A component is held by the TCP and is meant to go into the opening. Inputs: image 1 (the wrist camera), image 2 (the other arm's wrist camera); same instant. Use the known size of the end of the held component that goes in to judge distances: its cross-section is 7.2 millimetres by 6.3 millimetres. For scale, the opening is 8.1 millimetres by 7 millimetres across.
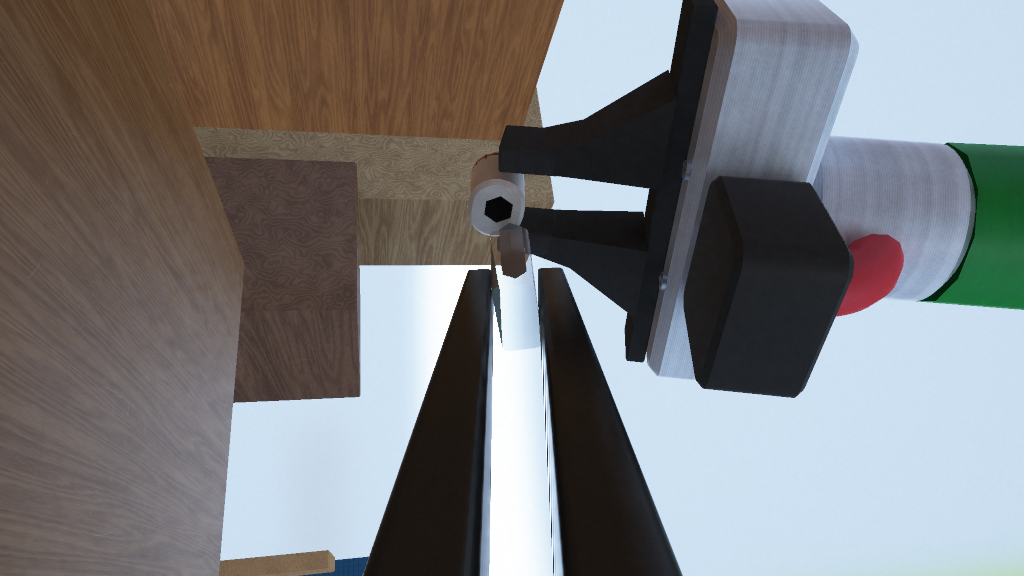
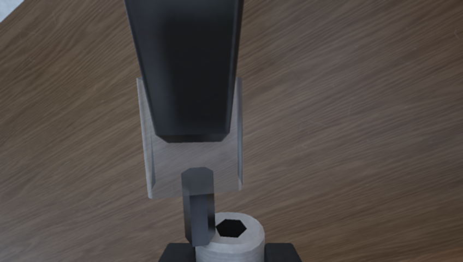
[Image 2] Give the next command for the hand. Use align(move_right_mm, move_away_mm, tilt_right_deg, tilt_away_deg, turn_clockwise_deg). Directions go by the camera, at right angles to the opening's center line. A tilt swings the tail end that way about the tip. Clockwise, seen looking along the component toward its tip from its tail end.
align(7.6, 2.9, 0, 2, 17)
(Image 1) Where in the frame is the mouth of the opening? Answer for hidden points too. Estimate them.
(498, 209)
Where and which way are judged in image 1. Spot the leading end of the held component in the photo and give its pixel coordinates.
(511, 233)
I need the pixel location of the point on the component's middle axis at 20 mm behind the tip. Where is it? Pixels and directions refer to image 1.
(514, 276)
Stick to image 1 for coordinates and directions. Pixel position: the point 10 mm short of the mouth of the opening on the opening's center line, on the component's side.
(498, 229)
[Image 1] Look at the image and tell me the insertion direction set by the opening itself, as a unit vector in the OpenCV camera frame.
[-0.01, -0.61, 0.79]
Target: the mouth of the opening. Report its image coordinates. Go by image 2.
(230, 227)
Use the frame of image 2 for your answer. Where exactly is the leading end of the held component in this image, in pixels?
(200, 236)
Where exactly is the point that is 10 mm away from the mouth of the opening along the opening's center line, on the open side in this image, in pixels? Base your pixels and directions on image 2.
(230, 191)
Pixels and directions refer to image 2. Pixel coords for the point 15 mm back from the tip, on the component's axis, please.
(197, 177)
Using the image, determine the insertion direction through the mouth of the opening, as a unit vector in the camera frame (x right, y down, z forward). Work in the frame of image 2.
[0.02, 0.99, 0.12]
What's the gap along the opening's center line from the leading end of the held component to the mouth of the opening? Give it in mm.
0.3 mm
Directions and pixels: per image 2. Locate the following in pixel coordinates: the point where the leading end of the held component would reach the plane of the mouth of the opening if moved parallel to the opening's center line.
(200, 237)
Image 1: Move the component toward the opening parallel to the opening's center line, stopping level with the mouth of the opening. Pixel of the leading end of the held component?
(511, 232)
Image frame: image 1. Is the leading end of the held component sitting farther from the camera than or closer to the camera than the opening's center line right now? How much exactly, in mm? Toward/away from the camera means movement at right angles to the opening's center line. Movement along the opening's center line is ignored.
7.3 mm farther
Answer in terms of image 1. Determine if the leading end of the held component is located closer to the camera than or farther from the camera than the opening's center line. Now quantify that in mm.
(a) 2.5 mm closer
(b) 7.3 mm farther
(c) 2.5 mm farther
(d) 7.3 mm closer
b
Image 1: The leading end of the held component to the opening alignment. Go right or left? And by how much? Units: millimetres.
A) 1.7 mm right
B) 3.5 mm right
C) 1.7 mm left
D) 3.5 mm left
D
